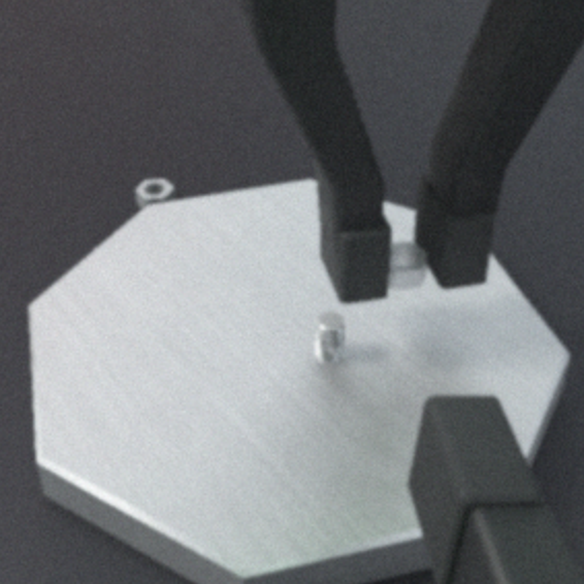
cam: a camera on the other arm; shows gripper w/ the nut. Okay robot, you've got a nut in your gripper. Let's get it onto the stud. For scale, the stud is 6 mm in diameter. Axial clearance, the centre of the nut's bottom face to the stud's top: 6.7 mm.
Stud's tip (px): [330, 319]
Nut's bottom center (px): [401, 275]
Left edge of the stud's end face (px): [316, 318]
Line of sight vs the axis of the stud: 48.0°
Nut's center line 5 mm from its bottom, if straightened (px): [402, 256]
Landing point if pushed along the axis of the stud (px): [399, 300]
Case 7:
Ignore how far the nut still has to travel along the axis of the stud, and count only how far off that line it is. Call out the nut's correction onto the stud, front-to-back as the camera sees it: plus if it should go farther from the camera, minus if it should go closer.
-8.0 mm
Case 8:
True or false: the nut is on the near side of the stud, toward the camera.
False
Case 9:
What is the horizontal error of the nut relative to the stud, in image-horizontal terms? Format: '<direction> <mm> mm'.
right 14.1 mm
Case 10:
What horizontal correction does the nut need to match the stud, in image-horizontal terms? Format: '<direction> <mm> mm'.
left 14.1 mm
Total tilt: 0.0°
